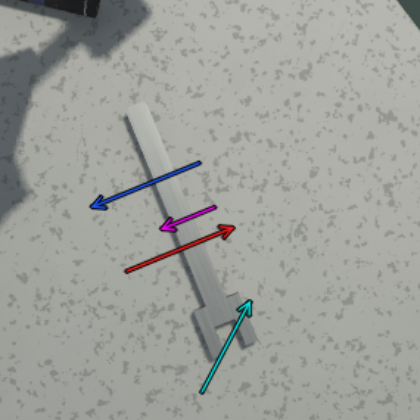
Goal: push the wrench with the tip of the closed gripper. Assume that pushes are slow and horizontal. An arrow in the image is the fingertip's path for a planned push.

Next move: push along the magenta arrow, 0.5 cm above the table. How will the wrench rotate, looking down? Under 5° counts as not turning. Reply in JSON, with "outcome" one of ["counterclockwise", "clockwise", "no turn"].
{"outcome": "counterclockwise"}
